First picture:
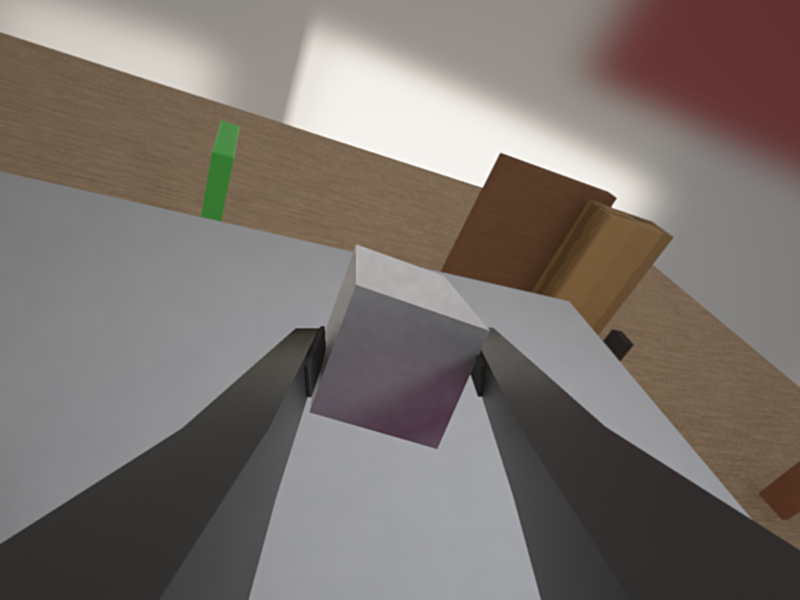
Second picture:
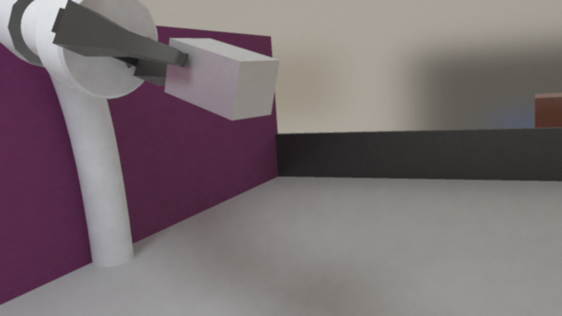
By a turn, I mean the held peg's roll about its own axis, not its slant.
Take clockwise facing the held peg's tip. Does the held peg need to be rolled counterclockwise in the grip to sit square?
No
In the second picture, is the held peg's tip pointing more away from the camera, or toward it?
Toward
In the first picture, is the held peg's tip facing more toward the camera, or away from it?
Away
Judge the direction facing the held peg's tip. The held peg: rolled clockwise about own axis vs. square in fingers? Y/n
No
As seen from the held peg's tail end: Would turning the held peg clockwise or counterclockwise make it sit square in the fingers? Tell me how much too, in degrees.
21° counterclockwise
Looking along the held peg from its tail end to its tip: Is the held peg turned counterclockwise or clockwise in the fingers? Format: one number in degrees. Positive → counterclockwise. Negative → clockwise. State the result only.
-21
